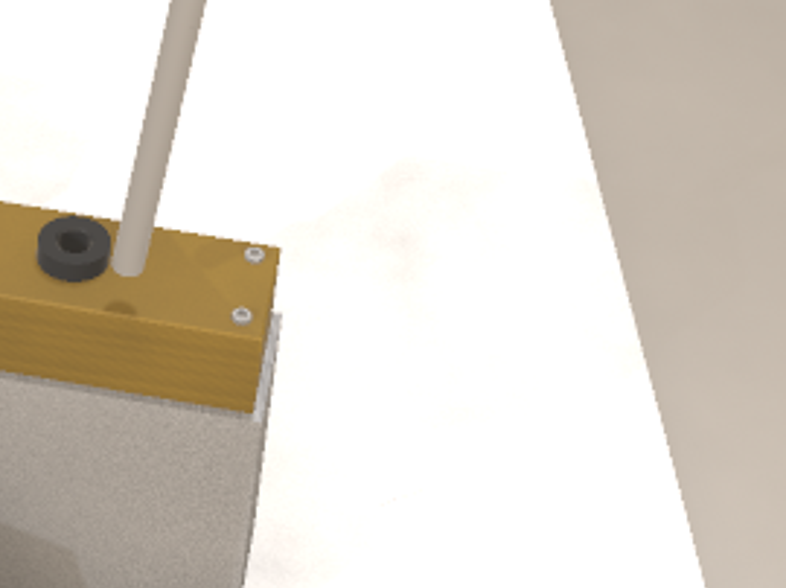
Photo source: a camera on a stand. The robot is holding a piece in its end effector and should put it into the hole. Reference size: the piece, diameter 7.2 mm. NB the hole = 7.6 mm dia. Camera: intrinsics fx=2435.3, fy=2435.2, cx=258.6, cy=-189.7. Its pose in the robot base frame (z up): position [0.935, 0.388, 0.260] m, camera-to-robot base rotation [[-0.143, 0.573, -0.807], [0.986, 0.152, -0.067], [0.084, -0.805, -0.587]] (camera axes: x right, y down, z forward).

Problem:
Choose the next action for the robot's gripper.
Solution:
Swing the piece's rear end 5.5 degrees left and 3.4 degrees farther from the camera, pivoting on its tip. Move the piece 12.1 mm left and 13.8 mm farther from the camera. Then push it straight in.

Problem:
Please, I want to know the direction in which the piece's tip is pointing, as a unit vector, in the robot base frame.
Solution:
[0.05, -0.10, -0.99]

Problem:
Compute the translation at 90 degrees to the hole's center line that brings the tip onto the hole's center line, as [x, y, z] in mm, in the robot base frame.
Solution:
[-12.0, -13.8, -1.2]

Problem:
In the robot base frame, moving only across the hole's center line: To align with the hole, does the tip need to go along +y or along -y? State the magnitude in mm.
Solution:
-y, 13.8 mm

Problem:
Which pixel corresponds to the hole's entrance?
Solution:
[74, 239]

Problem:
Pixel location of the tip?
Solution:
[127, 265]

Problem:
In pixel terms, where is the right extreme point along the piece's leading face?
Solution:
[143, 267]

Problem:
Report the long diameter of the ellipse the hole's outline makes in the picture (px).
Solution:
34 px

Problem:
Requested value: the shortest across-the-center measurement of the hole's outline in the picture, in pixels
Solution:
22 px

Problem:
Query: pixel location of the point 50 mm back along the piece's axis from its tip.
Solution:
[167, 91]

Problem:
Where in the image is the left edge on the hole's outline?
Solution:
[57, 238]

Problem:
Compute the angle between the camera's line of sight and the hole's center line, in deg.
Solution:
49.4 degrees

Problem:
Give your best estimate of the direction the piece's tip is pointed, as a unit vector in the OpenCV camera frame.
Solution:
[-0.19, 0.82, 0.55]

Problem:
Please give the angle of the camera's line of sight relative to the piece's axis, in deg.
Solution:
45.9 degrees

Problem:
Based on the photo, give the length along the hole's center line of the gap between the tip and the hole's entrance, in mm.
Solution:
5.9 mm

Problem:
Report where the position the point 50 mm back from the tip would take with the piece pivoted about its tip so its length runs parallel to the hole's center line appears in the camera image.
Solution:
[144, 80]

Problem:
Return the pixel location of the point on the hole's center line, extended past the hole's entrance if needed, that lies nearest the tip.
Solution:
[76, 219]

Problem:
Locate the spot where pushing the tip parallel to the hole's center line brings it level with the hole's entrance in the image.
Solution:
[125, 285]
